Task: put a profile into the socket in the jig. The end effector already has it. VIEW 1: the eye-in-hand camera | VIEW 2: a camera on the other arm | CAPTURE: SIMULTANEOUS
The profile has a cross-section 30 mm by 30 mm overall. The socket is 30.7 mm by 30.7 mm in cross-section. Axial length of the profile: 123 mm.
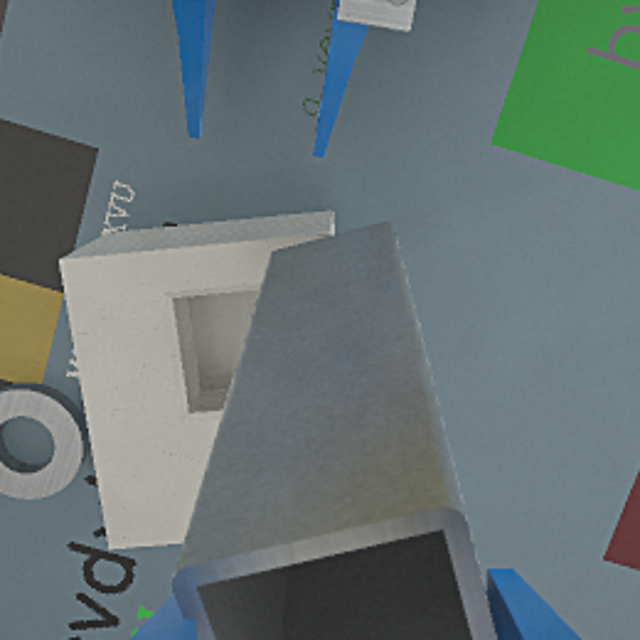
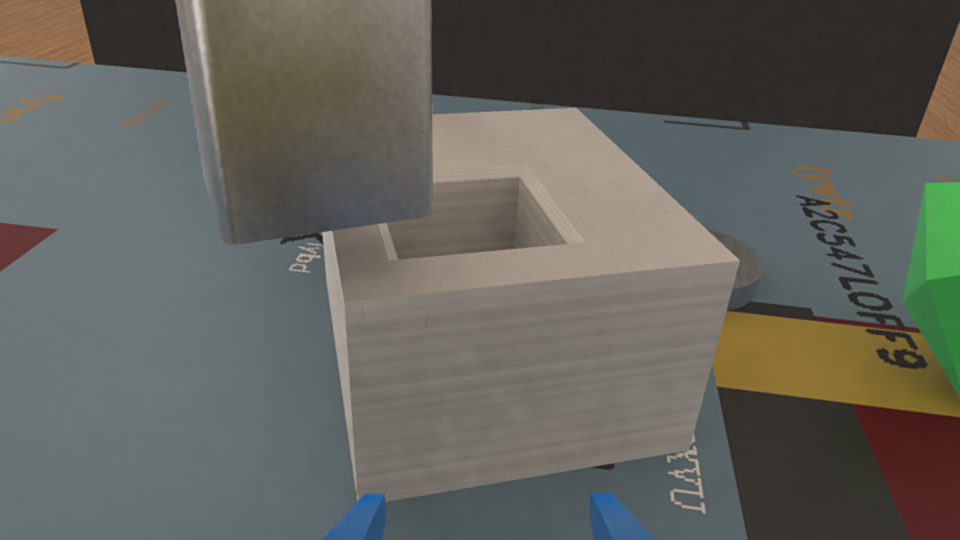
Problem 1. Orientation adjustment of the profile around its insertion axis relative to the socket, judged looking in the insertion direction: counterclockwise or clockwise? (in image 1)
clockwise
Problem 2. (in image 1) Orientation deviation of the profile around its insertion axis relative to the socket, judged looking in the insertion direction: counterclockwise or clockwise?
counterclockwise
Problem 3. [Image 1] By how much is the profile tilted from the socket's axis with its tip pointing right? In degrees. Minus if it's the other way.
-1
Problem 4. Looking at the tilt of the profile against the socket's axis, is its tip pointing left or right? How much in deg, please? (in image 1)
Left, 1 degree
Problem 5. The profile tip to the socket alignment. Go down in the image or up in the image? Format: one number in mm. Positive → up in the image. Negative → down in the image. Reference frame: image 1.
-17.4
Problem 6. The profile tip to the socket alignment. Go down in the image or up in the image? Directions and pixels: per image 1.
Down
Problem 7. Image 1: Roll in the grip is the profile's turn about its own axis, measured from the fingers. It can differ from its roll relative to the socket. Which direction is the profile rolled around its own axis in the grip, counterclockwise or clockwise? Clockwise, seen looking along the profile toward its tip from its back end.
Counterclockwise
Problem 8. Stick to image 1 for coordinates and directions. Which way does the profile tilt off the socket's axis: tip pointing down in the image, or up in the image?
Up
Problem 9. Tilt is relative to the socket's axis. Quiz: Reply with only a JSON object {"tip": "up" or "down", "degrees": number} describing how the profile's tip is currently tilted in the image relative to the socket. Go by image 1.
{"tip": "up", "degrees": 5}
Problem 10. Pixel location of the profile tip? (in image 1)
(346, 296)
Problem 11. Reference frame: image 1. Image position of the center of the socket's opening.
(239, 353)
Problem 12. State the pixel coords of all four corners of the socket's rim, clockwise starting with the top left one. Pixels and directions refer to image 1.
(170, 299), (293, 287), (306, 404), (187, 416)
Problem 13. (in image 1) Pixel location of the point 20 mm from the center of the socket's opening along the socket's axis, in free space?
(229, 377)
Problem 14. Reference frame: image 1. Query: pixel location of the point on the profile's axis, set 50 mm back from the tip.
(347, 379)
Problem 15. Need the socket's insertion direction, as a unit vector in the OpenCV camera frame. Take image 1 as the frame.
[0.01, -0.22, 0.98]
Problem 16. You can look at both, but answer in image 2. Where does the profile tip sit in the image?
(313, 194)
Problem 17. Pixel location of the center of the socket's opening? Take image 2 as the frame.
(466, 205)
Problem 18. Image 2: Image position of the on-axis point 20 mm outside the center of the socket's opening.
(470, 103)
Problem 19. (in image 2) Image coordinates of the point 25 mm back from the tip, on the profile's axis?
(298, 26)
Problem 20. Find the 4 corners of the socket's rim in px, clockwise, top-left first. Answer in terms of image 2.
(375, 177), (520, 168), (571, 237), (399, 253)
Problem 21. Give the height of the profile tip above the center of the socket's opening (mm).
11.6 mm
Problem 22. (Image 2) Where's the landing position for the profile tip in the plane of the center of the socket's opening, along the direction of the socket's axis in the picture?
(318, 258)
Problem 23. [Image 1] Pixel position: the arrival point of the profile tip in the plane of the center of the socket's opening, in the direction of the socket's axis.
(346, 285)
